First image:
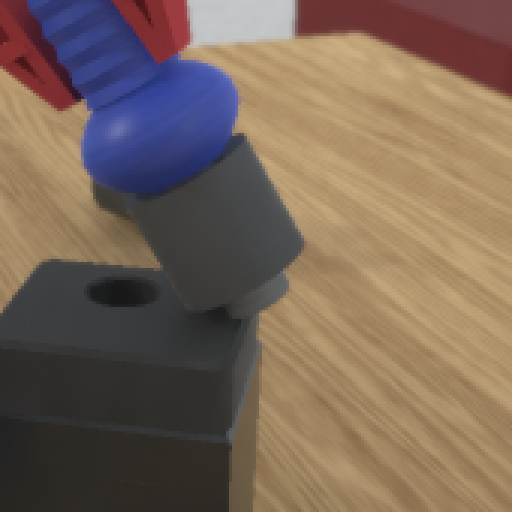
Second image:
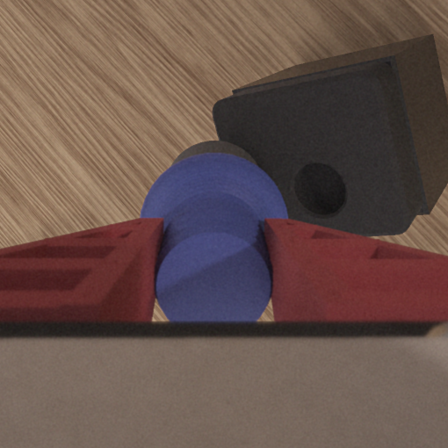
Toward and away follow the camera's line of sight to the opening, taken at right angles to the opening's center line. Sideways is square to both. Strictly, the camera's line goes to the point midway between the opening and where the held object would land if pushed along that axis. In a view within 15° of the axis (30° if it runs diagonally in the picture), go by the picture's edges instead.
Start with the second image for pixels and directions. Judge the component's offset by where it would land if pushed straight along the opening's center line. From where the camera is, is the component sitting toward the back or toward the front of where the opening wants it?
back
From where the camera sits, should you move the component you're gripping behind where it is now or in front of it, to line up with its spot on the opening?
In front
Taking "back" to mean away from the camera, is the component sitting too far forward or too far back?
too far back
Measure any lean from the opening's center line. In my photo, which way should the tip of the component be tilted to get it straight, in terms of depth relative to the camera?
Toward the camera
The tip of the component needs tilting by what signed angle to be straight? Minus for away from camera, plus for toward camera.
+29°
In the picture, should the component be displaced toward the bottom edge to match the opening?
Yes
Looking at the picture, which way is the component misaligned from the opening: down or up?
Up
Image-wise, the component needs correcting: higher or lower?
Lower
